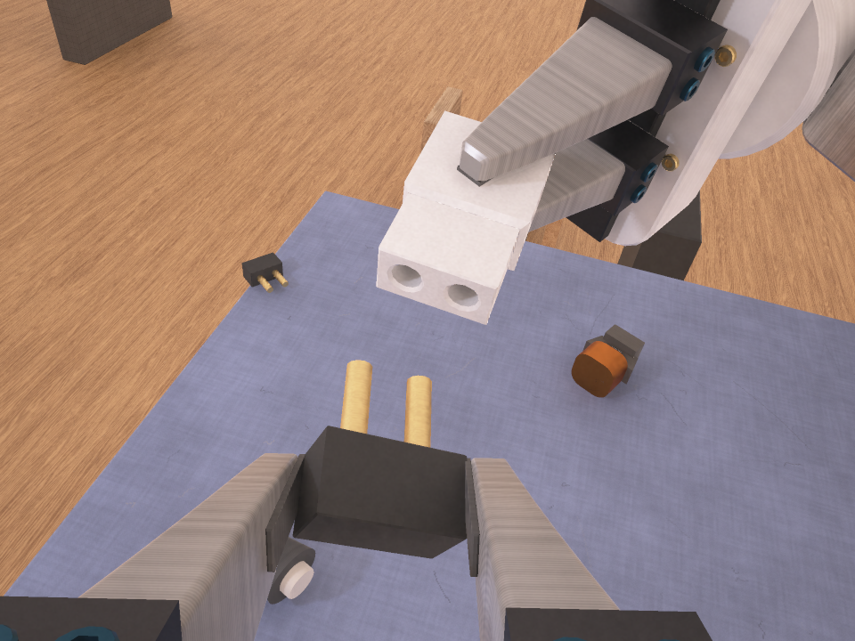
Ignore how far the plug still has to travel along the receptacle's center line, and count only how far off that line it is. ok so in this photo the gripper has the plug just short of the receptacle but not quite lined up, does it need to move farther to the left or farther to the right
farther to the right
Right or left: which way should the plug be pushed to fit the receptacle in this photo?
It should be pushed to the right.
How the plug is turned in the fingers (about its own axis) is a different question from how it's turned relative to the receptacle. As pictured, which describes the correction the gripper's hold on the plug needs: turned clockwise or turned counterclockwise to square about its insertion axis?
It needs to be turned counterclockwise.
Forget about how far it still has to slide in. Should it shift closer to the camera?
Yes
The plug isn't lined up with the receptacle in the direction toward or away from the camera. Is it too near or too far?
Too far
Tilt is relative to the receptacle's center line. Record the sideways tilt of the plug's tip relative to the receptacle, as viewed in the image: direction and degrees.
Left, 18.2°
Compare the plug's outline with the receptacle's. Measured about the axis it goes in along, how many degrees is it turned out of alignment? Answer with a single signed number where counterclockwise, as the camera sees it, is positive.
-19.2 degrees
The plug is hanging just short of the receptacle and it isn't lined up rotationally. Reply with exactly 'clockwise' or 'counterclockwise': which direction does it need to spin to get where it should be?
counterclockwise
